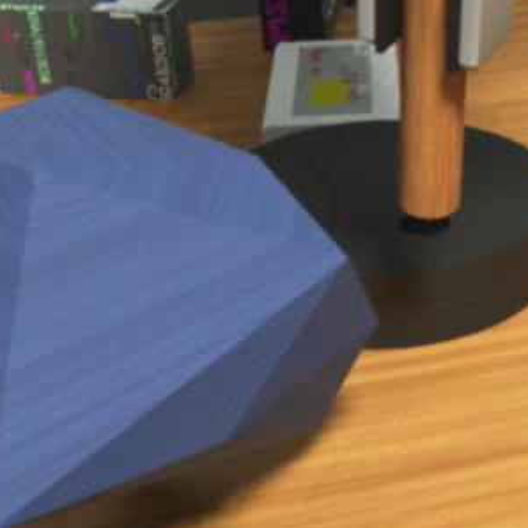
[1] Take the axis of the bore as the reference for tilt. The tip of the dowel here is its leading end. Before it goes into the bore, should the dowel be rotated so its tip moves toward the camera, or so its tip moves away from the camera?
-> It should be rotated so its tip moves toward the camera.

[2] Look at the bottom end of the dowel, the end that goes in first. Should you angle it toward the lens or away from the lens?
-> toward

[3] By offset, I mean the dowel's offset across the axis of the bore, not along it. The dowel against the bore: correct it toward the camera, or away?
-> away

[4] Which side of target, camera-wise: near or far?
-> Near.

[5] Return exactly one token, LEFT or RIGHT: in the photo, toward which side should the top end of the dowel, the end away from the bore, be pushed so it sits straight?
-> LEFT

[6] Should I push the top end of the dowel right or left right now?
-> Left

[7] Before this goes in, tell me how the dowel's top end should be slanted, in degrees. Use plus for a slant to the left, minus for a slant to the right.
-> +3°

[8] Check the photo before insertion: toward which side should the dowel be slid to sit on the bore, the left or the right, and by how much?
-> The left, 0.9 mm

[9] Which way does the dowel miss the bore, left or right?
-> right

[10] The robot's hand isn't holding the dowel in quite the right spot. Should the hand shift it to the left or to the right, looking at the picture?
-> It should shift it to the left.
